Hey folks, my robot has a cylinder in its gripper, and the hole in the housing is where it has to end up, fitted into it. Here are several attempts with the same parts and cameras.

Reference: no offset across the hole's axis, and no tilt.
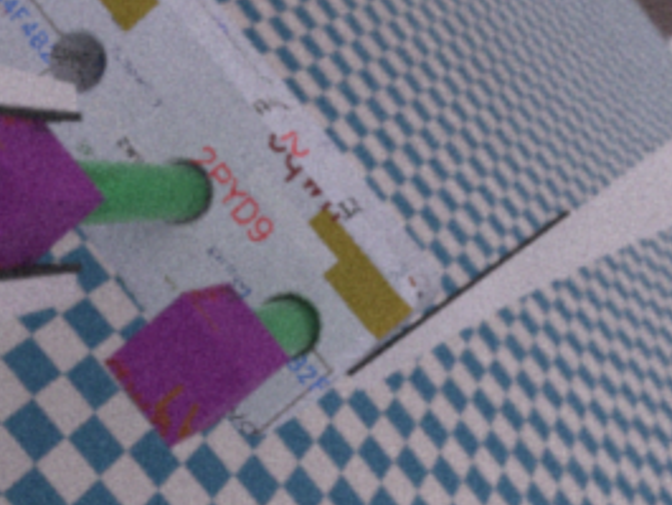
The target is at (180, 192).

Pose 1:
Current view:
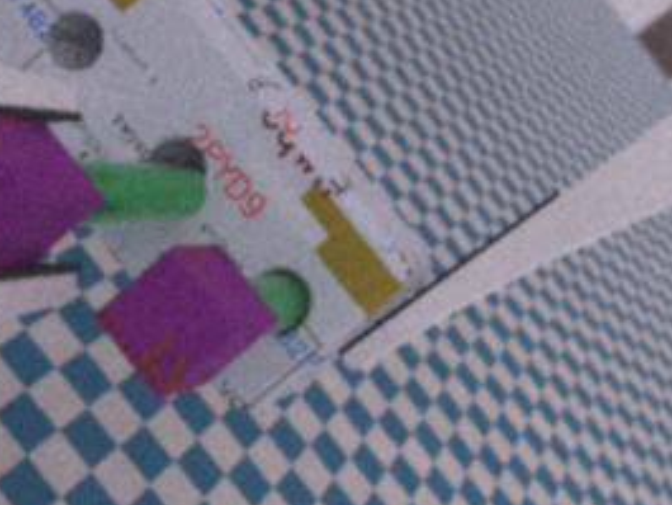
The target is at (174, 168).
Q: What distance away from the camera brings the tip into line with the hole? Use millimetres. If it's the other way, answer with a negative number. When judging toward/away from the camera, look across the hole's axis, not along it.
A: 2

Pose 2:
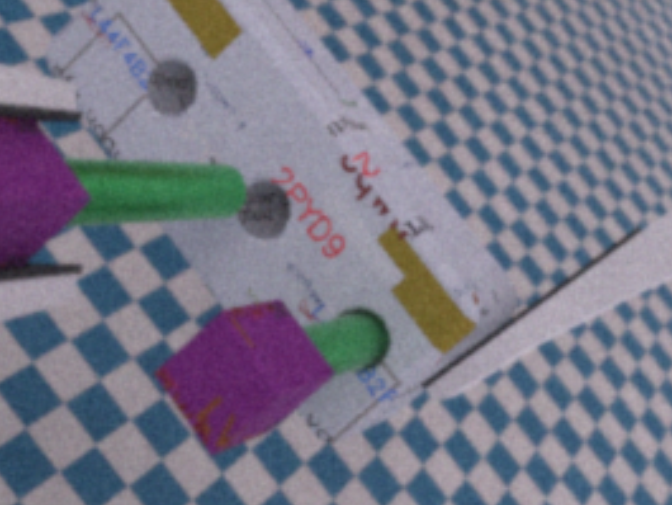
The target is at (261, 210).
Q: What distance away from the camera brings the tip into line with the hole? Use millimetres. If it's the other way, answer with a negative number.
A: 0

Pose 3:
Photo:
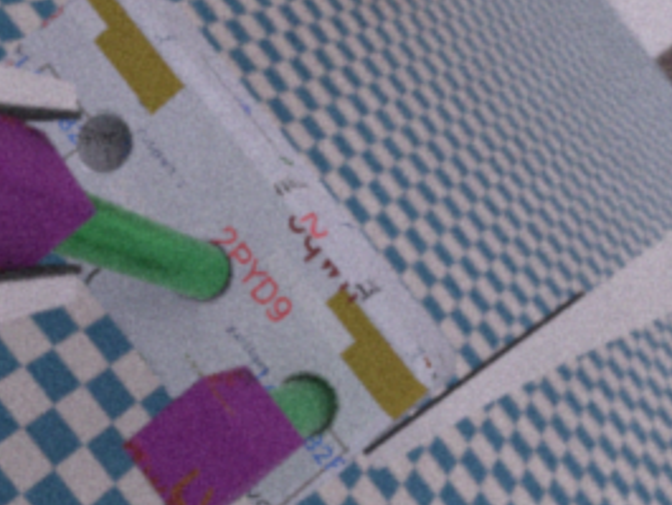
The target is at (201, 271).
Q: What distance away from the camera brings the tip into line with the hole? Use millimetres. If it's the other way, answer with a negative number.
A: 2

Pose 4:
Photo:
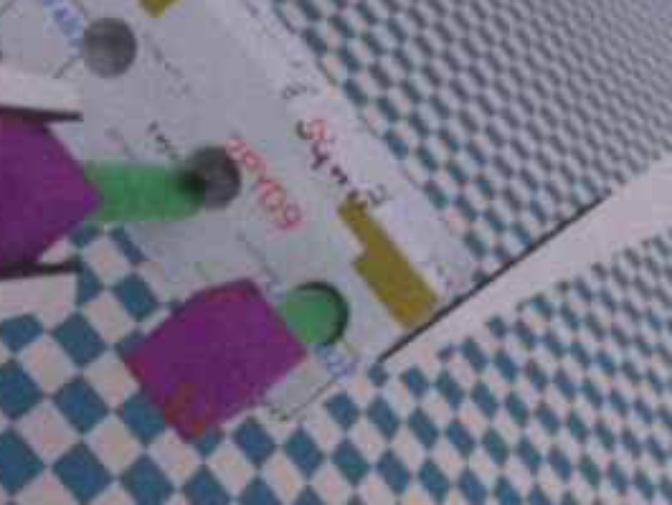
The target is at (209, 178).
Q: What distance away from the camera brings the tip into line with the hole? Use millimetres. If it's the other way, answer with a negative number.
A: -4

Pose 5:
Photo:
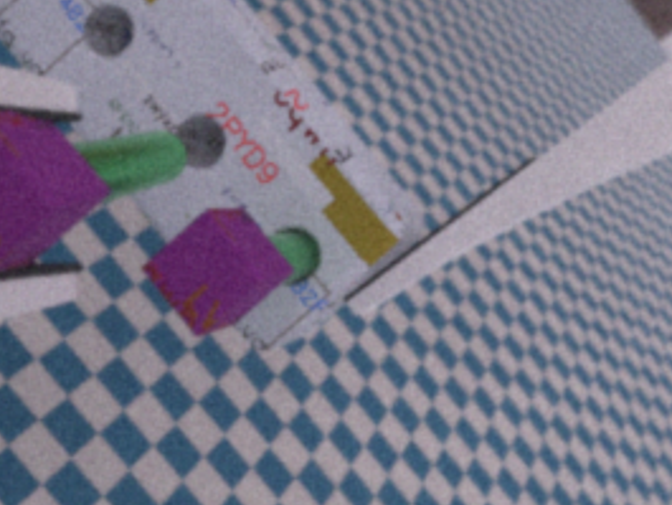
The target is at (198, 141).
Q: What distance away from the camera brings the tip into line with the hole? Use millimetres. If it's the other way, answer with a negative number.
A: 5

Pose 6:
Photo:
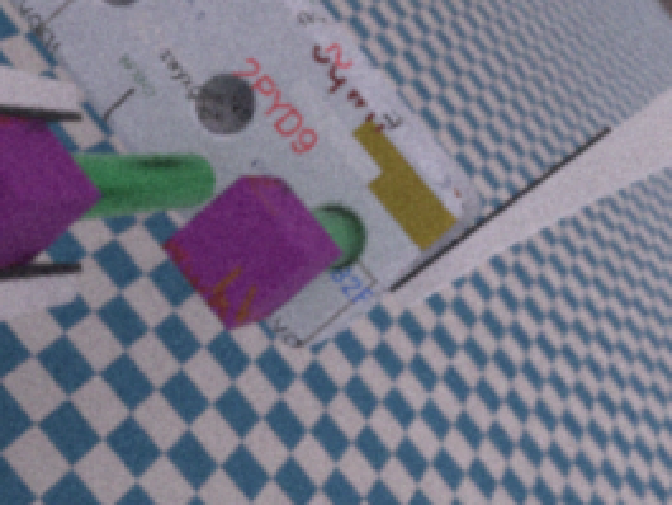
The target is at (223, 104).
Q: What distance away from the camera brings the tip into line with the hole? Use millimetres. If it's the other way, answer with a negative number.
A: -4

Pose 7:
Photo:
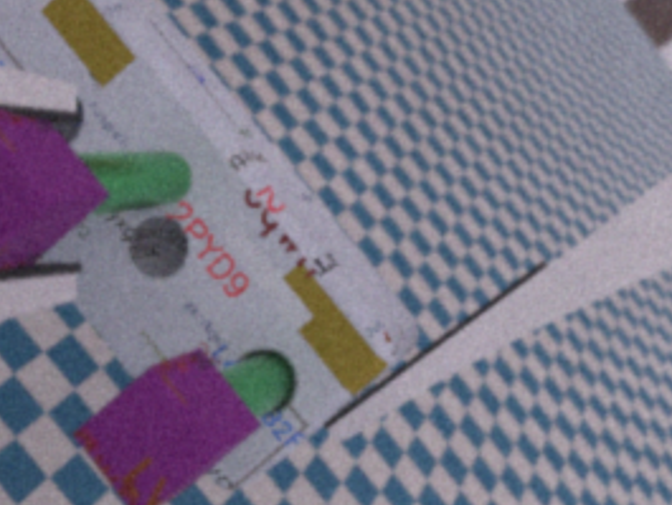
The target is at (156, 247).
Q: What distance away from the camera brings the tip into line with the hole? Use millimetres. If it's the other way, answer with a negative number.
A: 2
